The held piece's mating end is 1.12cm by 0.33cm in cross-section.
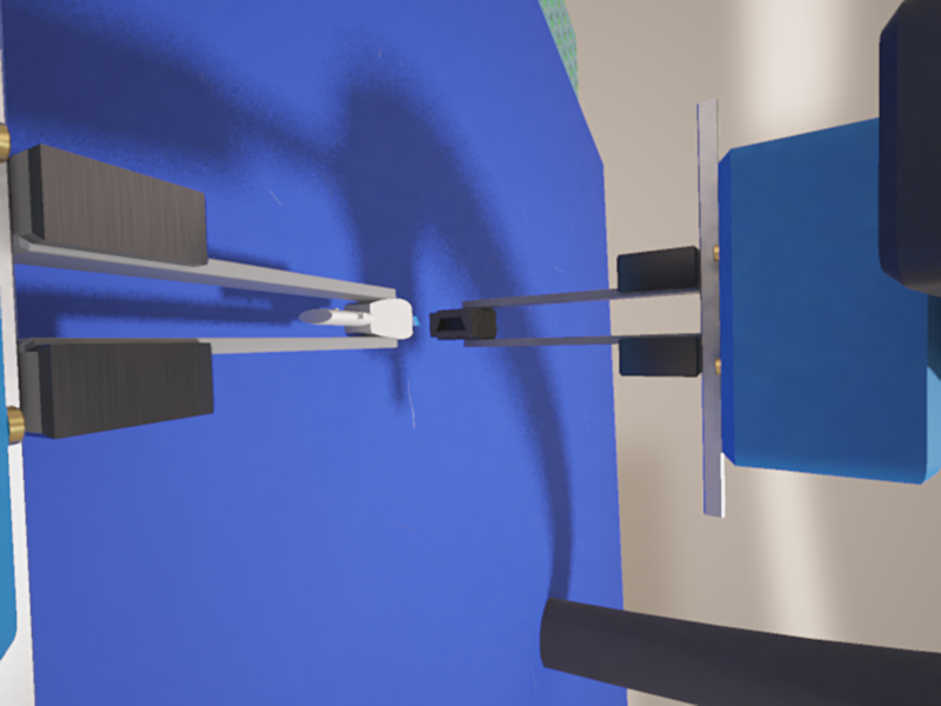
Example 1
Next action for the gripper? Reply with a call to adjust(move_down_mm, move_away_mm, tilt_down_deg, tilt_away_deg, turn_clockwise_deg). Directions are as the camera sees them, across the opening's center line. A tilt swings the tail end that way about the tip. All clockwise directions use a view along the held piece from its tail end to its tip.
adjust(0.5, -5.6, 1, 1, 0)
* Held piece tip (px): (407, 321)
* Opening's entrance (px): (449, 324)
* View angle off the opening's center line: 28.5 degrees
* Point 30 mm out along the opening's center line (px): (408, 323)
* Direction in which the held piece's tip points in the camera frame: [0.42, -0.03, 0.90]
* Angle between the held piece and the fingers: 0.0 degrees
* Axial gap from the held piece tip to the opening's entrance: 22.8 mm
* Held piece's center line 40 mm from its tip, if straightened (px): (329, 319)
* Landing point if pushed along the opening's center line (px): (438, 322)
